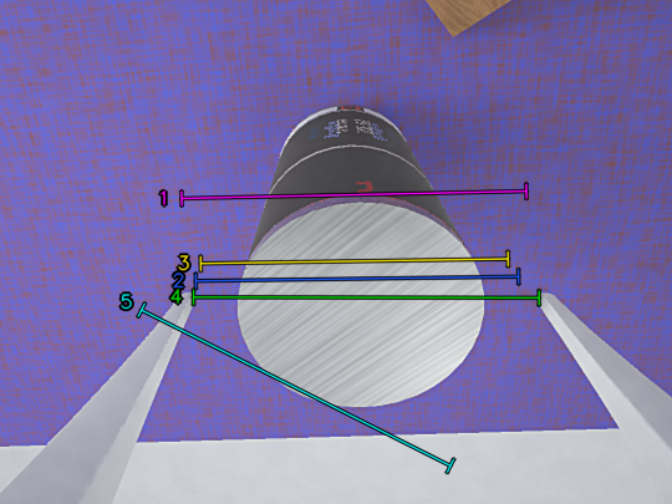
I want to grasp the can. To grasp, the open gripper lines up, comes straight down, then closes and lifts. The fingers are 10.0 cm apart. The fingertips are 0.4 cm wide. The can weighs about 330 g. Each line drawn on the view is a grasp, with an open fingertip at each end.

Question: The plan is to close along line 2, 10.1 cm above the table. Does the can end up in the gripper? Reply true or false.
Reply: true
